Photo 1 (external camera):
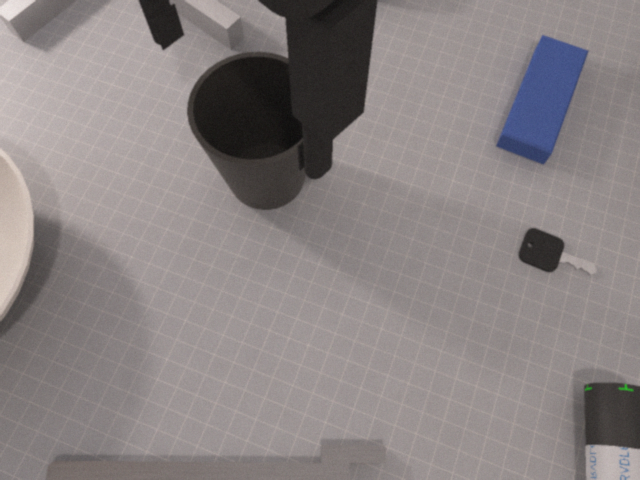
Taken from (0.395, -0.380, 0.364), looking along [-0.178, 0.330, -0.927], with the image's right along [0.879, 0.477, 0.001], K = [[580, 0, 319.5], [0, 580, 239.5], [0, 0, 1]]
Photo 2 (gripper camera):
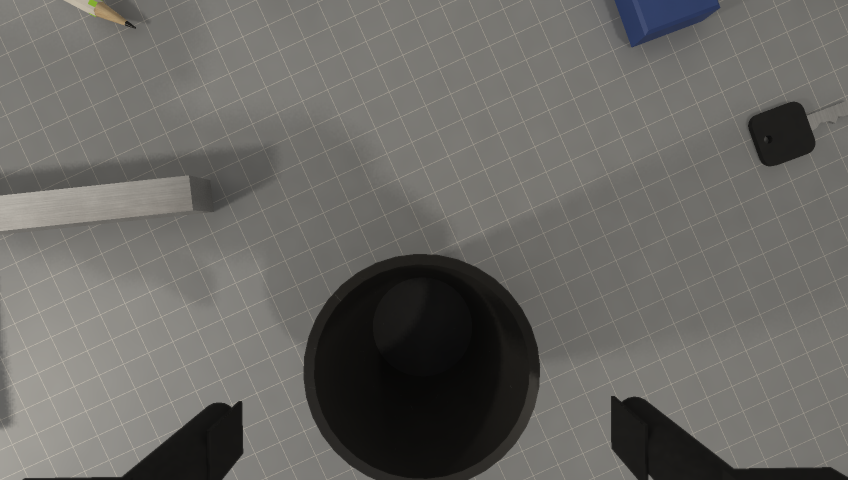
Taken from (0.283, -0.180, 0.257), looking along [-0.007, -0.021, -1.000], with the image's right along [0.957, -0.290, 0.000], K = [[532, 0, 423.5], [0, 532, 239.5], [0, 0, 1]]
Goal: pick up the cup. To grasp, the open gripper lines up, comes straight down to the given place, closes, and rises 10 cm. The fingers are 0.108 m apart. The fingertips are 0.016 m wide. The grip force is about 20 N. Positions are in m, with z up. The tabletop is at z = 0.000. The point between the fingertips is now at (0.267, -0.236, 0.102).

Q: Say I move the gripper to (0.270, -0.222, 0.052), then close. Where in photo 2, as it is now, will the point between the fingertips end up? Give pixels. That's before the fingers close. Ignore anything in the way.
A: (423, 340)

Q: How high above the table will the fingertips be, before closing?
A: 0.052 m

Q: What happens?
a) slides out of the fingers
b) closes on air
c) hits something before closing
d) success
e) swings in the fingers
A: d
